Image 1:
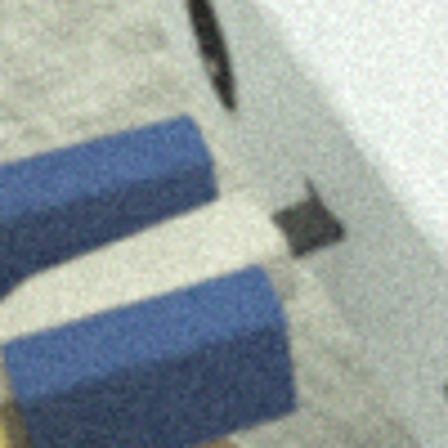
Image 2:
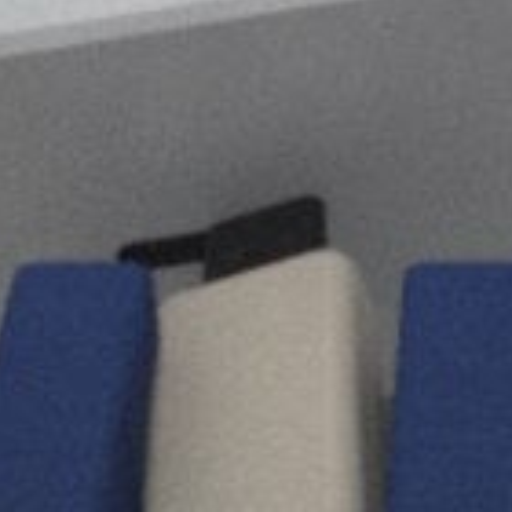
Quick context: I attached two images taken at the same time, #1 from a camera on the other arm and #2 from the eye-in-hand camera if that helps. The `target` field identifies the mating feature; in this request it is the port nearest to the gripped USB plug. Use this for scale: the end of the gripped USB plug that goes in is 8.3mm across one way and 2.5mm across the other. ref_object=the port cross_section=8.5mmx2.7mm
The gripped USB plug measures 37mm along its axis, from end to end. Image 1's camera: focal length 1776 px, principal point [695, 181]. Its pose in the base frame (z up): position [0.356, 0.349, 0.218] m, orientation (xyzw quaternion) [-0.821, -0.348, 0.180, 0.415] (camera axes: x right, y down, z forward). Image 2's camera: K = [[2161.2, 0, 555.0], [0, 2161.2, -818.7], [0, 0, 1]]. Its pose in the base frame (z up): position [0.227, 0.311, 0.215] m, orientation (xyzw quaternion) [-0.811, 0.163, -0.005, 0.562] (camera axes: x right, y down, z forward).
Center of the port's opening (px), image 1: [317, 199]
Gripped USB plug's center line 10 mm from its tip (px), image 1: [244, 253]
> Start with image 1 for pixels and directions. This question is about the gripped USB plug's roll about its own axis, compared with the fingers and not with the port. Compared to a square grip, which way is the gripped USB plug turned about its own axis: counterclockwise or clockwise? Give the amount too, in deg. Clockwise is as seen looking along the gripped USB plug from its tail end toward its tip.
16° counterclockwise
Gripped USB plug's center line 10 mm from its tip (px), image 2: [265, 353]
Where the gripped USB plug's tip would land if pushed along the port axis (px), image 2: [265, 212]
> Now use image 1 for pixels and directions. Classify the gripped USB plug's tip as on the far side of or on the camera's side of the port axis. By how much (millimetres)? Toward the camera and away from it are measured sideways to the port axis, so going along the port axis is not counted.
6 mm to the camera's side
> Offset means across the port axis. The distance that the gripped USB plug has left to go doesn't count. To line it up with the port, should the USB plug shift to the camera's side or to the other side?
the other side
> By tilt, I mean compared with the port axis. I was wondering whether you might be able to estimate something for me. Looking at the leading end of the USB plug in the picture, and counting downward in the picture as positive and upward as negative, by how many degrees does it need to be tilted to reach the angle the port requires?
+5°
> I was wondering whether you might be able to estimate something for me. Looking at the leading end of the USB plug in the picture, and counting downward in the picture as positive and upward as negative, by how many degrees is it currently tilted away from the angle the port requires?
-5°
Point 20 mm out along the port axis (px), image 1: [137, 256]
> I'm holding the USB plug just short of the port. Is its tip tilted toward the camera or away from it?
Away from the camera.
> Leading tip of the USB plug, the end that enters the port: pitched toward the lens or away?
Away
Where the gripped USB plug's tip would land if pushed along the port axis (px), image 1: [335, 214]
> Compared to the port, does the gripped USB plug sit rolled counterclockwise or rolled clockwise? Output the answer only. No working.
Counterclockwise
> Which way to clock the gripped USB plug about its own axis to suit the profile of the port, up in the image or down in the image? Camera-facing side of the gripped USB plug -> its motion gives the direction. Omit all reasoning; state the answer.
Down
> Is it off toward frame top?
No
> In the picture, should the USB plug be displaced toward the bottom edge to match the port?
No
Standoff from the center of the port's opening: 0 mm
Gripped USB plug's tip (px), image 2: [265, 218]
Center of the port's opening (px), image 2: [178, 250]
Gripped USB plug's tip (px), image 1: [331, 216]
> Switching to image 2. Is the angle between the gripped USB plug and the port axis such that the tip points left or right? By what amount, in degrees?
6° left
